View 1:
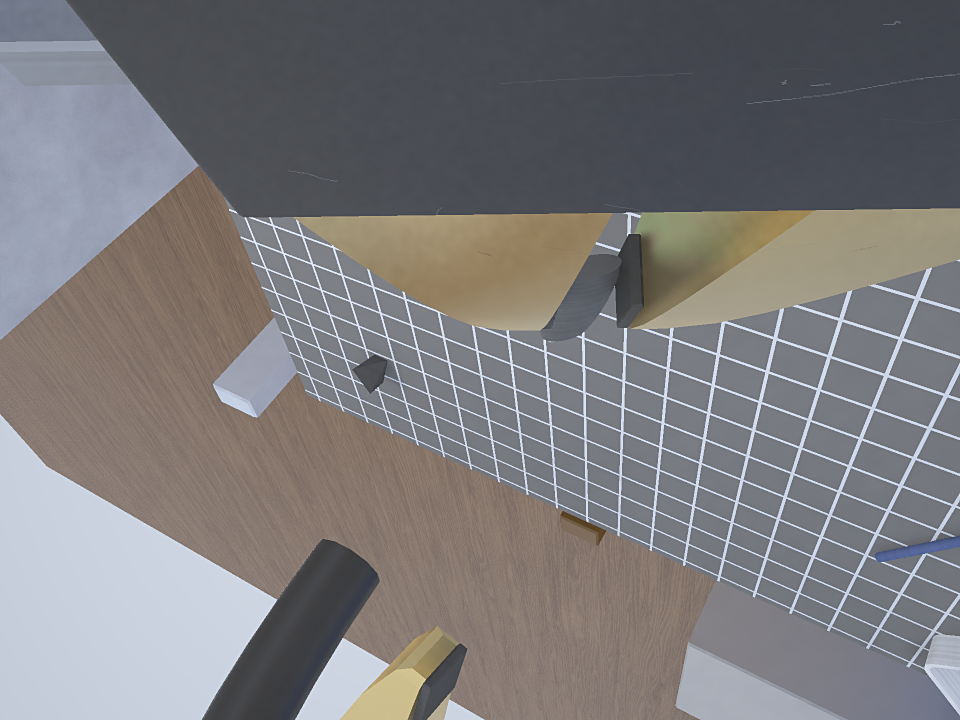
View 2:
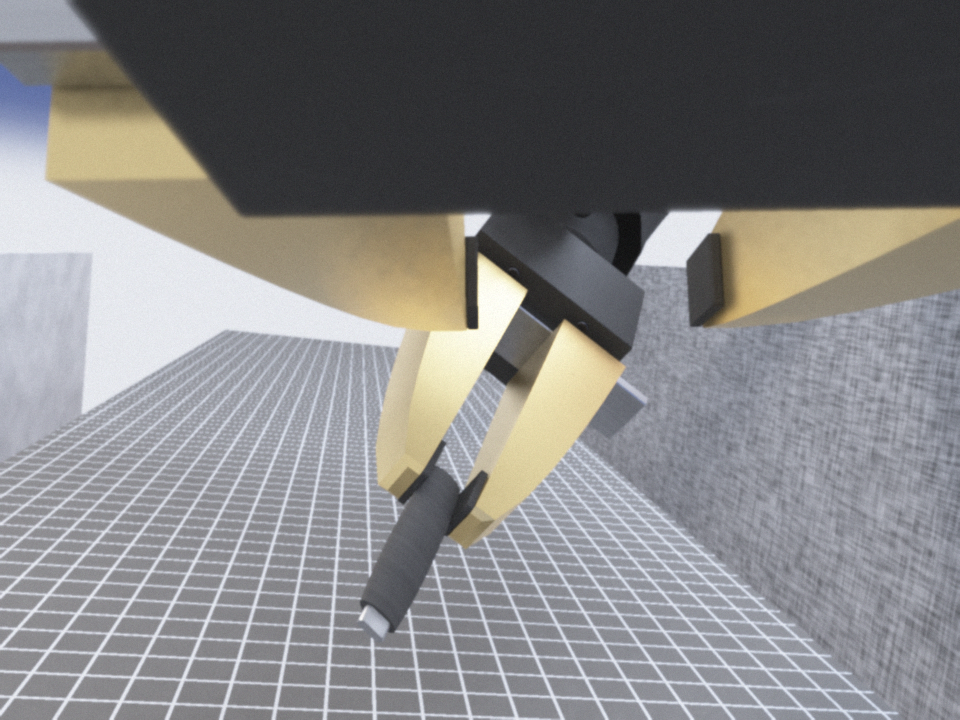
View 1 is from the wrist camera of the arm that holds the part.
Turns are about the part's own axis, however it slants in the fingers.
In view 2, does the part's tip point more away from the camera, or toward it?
Toward
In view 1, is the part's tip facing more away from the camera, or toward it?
Away
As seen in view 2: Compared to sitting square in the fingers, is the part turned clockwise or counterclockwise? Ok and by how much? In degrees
Clockwise, 11.0 degrees
